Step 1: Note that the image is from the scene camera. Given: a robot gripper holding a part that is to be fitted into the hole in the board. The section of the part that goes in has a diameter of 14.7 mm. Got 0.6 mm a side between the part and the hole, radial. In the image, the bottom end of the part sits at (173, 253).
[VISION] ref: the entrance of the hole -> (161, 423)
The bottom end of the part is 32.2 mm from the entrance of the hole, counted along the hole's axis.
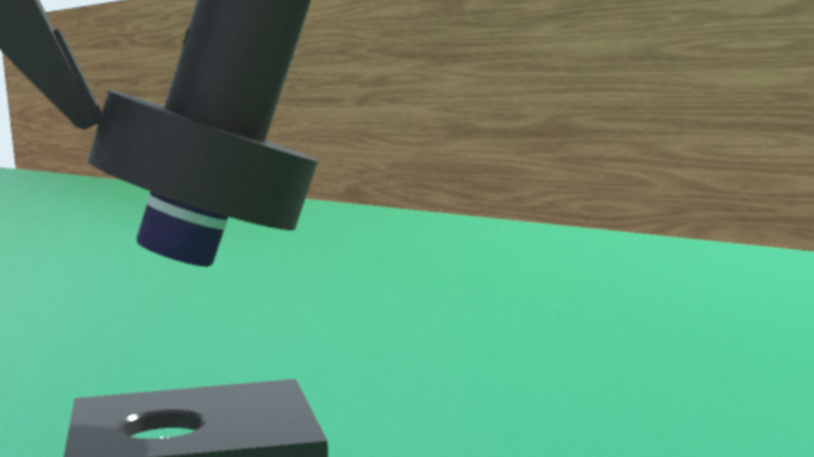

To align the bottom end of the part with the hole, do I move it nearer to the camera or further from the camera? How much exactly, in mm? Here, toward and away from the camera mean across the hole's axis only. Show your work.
Tip at (173, 253), hole at (161, 423)
Gap along the axis ≈ 32.2 mm
Pushed straight in, it lands at (187, 422)
Its miss has a component of 0.9 px nearer to the camera
Scale that way ≈ 1.64 px/mm
Offset = 0.9 / 1.64 = 0.5 mm
Answer: further, 0.5 mm
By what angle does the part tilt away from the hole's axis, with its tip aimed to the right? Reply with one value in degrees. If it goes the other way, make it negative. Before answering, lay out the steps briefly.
Tip at (173, 253)
30 mm back along its center line: (224, 92)
If it were straight, that would be at (160, 83)
The difference has a component of 63.9 px to the right
At about 5.72 px/mm, that's 63.9 / 5.72 = 11.2 mm
Its top leans asin(11.2 / 30) = 22° that way, so its tip points to the left
Answer: -22
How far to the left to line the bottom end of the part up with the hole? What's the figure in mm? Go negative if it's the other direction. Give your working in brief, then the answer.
Tip at (173, 253), hole at (161, 423)
Gap along the axis ≈ 32.2 mm
Pushed straight in, it lands at (187, 422)
Its miss has a component of 25.8 px to the right
Scale that way ≈ 5.31 px/mm
Offset = 25.8 / 5.31 = 4.9 mm
Answer: 4.9
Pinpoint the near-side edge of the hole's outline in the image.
(162, 436)
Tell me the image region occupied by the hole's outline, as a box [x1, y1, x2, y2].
[119, 410, 203, 437]
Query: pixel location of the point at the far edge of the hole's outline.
(161, 410)
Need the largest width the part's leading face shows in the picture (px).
77 px
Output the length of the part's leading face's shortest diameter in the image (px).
11 px
